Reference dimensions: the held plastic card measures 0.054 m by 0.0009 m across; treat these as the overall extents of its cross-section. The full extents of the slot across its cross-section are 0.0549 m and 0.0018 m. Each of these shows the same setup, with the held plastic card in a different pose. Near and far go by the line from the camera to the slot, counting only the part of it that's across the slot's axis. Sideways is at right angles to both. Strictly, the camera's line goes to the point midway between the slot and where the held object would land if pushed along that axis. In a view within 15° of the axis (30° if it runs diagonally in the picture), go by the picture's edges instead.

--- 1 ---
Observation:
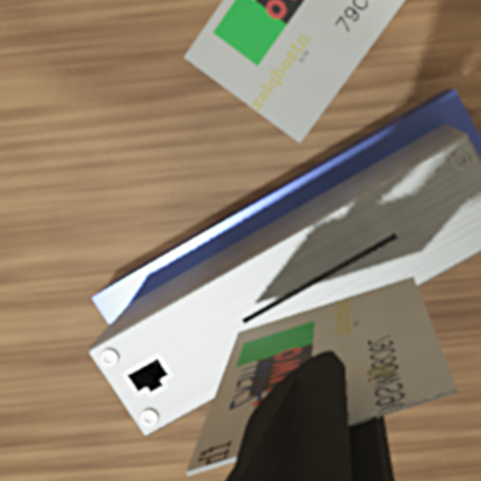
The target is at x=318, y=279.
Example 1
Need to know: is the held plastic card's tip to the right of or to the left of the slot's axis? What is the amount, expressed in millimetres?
right, 2.3 mm
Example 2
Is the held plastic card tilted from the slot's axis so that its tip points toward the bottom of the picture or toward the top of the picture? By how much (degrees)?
0 degrees
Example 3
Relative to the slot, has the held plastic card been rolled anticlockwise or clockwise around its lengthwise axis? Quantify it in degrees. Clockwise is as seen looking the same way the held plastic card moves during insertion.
clockwise, 12 degrees
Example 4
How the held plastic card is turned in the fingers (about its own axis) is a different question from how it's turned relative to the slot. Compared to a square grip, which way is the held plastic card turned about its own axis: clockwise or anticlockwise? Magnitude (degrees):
clockwise, 21 degrees
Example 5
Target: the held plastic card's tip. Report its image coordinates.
x=325, y=305
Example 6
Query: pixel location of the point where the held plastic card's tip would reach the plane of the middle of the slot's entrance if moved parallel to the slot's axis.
x=326, y=290
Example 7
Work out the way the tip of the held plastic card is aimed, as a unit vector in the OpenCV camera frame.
[0.00, -0.20, 0.98]

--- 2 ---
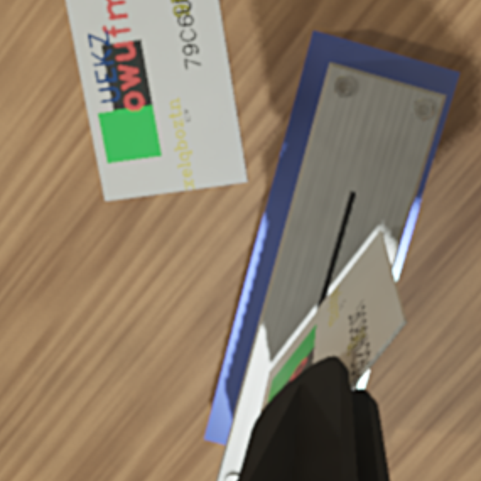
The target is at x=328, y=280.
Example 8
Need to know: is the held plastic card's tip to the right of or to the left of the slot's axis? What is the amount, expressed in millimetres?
left, 0.8 mm
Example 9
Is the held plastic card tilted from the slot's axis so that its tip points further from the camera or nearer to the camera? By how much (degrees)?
0 degrees
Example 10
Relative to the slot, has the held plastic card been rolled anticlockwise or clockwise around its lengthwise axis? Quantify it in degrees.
clockwise, 21 degrees
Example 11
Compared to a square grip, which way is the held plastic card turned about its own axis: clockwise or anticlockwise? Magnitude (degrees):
anticlockwise, 14 degrees
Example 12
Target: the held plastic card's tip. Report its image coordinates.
x=324, y=302
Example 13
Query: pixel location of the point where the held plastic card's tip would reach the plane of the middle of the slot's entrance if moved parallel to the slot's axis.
x=324, y=298
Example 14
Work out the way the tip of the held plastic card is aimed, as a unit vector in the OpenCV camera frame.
[0.00, -0.21, 0.98]

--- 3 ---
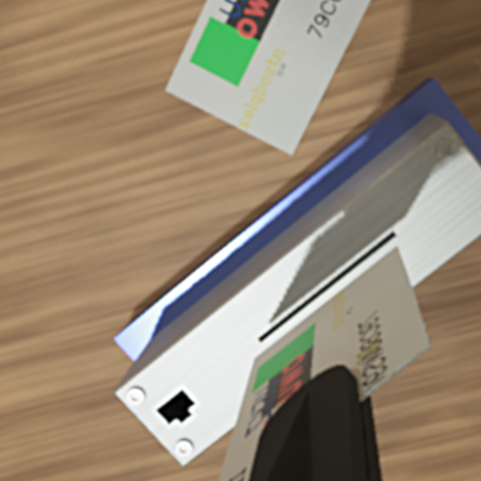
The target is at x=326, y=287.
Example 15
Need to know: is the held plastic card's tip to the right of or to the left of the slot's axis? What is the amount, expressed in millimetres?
0.0 mm
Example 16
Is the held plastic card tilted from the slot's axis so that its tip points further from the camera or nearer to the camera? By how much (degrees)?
0 degrees
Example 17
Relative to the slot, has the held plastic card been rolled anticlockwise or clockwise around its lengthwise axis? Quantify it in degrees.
0 degrees
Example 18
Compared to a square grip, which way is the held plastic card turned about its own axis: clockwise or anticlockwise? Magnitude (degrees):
0 degrees
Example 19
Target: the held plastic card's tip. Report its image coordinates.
x=325, y=303
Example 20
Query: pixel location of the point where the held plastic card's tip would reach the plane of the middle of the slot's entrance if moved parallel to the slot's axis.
x=326, y=287
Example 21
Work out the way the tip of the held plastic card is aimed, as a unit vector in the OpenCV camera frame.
[0.00, -0.21, 0.98]

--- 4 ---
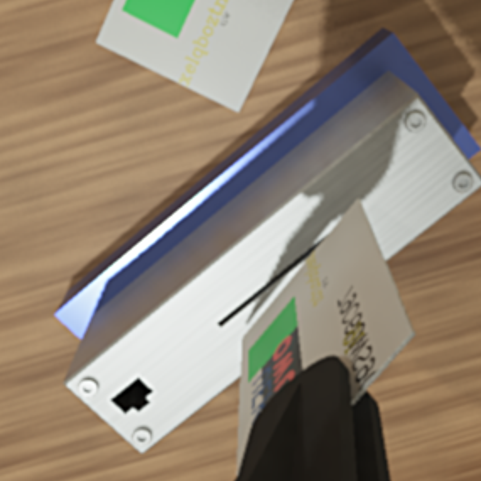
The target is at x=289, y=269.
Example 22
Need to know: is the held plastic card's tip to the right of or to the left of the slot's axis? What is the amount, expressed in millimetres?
right, 3.0 mm
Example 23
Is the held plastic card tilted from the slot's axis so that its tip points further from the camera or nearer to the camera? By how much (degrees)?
0 degrees
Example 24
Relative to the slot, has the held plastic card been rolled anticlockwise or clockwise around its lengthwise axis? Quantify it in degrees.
anticlockwise, 12 degrees
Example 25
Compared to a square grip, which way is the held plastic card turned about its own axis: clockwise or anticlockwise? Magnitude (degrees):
anticlockwise, 12 degrees
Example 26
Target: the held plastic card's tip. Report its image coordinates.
x=299, y=269
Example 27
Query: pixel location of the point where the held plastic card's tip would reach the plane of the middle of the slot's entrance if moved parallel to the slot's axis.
x=298, y=262
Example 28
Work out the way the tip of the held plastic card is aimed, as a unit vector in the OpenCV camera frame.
[-0.09, -0.33, 0.94]

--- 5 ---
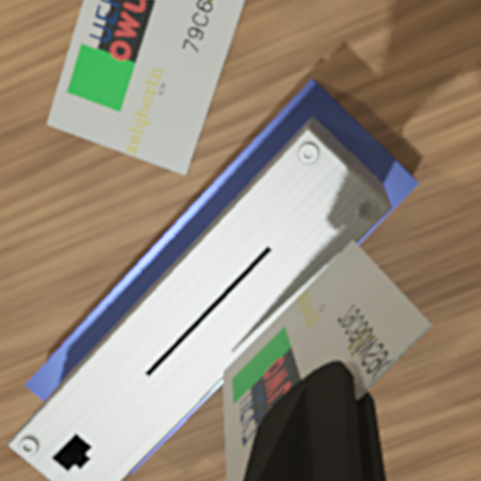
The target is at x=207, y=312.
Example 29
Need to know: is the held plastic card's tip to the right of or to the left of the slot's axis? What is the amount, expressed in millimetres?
right, 21.8 mm
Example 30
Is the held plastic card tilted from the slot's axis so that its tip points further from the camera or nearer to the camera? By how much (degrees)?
further, 4 degrees
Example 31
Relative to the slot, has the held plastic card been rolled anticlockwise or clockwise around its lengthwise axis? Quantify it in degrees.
clockwise, 2 degrees
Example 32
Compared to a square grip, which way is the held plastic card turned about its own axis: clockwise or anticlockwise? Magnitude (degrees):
anticlockwise, 5 degrees
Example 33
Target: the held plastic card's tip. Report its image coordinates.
x=288, y=306
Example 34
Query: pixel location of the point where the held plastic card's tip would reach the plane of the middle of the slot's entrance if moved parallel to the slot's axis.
x=289, y=301
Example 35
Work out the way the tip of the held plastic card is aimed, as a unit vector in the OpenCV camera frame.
[-0.15, -0.18, 0.97]

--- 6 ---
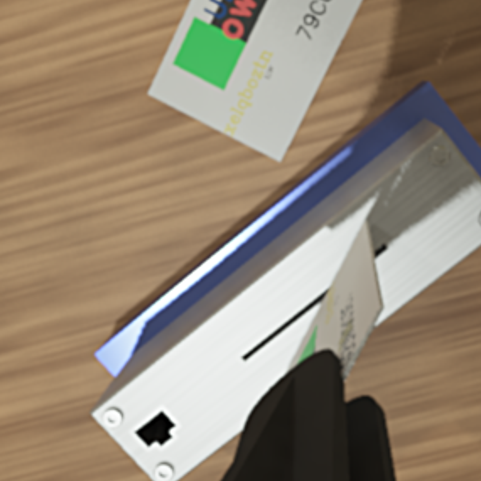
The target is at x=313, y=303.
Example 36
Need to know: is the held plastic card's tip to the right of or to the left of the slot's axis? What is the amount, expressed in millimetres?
right, 3.0 mm
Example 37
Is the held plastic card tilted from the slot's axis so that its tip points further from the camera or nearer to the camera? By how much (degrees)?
0 degrees
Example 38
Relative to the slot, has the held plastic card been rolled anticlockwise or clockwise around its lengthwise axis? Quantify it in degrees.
anticlockwise, 24 degrees
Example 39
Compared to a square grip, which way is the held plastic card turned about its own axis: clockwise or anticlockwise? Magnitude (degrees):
anticlockwise, 24 degrees
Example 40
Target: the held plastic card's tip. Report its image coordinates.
x=324, y=301
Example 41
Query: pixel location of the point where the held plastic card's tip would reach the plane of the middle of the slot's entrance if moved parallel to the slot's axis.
x=324, y=299
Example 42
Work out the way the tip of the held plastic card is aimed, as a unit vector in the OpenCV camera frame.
[0.00, -0.21, 0.98]

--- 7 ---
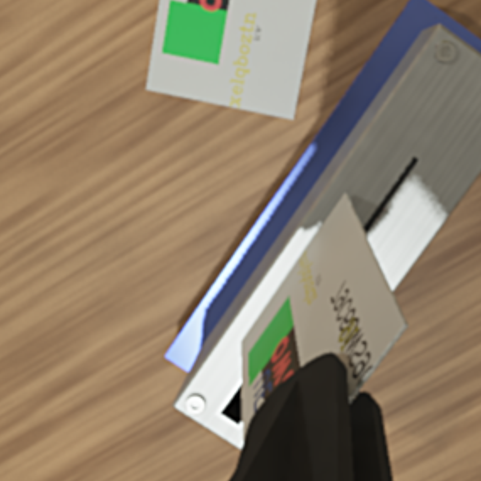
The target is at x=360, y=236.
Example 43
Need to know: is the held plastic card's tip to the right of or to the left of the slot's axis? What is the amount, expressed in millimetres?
left, 19.5 mm
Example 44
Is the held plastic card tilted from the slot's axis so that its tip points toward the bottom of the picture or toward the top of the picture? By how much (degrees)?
up, 7 degrees
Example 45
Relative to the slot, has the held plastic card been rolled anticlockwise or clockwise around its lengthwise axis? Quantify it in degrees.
anticlockwise, 1 degree
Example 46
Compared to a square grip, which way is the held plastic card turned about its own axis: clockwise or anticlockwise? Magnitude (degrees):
anticlockwise, 16 degrees
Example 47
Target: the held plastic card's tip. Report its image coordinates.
x=292, y=269
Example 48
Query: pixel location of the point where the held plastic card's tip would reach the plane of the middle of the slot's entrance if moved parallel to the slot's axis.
x=292, y=268
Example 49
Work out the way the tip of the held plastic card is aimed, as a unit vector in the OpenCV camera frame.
[-0.12, -0.33, 0.94]

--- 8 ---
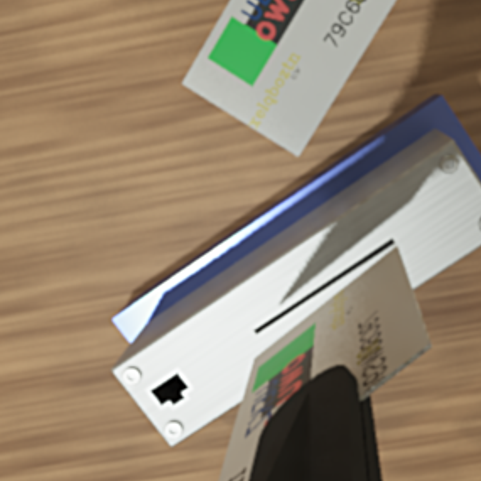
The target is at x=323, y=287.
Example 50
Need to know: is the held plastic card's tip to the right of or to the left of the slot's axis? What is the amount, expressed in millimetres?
right, 1.0 mm
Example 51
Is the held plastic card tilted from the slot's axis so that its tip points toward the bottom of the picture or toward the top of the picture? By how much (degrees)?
0 degrees
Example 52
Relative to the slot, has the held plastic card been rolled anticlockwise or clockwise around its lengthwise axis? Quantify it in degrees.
anticlockwise, 5 degrees
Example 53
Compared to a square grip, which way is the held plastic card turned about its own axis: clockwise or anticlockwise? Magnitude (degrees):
0 degrees
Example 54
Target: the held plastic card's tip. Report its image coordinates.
x=325, y=303
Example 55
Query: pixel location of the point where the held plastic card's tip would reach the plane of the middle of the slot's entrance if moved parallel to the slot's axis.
x=326, y=278
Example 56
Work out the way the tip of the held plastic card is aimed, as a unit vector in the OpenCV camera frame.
[0.00, -0.21, 0.98]
